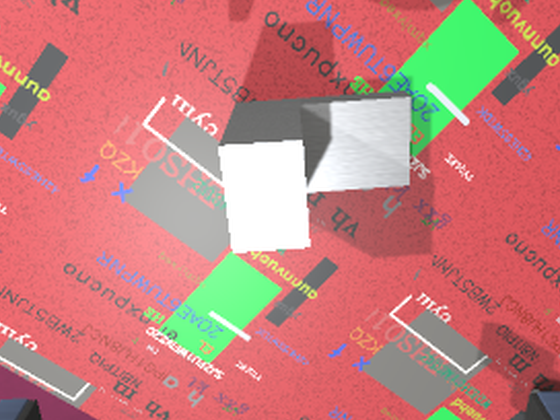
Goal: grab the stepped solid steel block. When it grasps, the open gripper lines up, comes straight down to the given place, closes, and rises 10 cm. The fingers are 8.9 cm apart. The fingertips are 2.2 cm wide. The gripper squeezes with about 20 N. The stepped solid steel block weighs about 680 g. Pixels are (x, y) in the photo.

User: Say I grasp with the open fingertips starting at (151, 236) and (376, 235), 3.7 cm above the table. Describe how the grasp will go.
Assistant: It's held firmly, and lifts cleanly.
